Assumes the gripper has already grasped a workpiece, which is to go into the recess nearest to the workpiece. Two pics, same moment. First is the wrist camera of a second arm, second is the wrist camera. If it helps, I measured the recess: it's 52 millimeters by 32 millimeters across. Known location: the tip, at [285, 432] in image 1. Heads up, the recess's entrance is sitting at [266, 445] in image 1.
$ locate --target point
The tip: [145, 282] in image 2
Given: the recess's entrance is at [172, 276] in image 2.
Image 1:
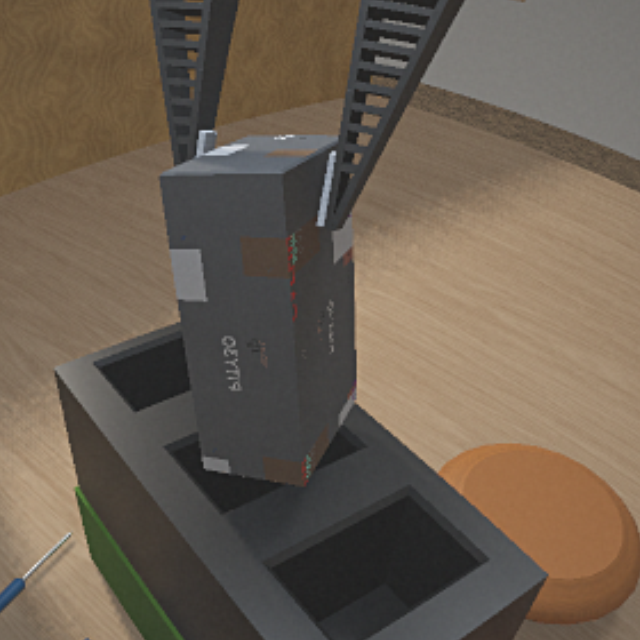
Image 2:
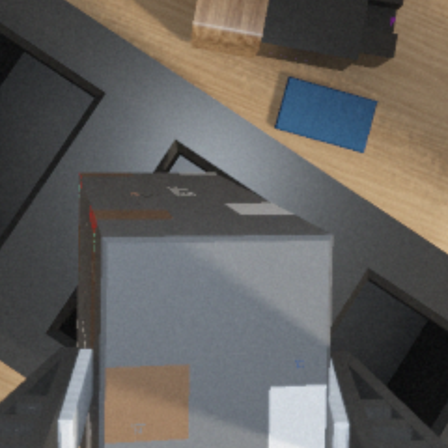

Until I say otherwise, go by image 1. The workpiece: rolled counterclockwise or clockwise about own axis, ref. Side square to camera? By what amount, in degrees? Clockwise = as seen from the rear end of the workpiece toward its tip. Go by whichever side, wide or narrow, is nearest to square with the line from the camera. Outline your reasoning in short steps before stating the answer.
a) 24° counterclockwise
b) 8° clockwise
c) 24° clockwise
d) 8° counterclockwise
Across its tip, its midline runs from [241, 426] to [330, 439]
Square to the camera, that would run from [237, 436] to [332, 429]
So it's rolled about 24° clockwise
Answer: c
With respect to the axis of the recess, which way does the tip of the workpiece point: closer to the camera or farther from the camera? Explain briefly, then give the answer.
If it were straight, the workpiece would be seen about 49° from end-on
It's seen about 58° from end-on
Its rear end leans 58 - 49 = 9° farther from the camera, so its tip points closer to the camera
Answer: Closer
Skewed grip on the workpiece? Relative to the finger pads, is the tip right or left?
Right
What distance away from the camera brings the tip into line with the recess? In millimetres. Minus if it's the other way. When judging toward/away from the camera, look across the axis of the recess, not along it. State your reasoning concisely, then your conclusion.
Tip at [285, 432], recess at [266, 445]
Gap along the axis ≈ 7.5 mm
Pushed straight in, it lands at [284, 450]
Its miss has a component of 3.4 px closer to the camera
Scale that way ≈ 2.1 px/mm
Offset = 3.4 / 2.1 = 1.6 mm
Answer: +1.6
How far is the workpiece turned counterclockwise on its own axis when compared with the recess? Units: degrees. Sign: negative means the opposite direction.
+33
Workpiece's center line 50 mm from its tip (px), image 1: [273, 282]
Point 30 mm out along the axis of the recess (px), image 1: [269, 370]
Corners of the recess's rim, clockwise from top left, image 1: [171, 447], [301, 393], [359, 445], [224, 509]
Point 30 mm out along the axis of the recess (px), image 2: [169, 293]
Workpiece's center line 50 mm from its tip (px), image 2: [176, 345]
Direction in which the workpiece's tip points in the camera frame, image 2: [-0.18, -0.03, 0.98]
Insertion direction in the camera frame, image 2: [-0.02, 0.08, 1.00]
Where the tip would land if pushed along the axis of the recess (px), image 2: [147, 278]
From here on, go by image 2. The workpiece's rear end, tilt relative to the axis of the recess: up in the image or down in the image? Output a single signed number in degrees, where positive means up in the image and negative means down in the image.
-6
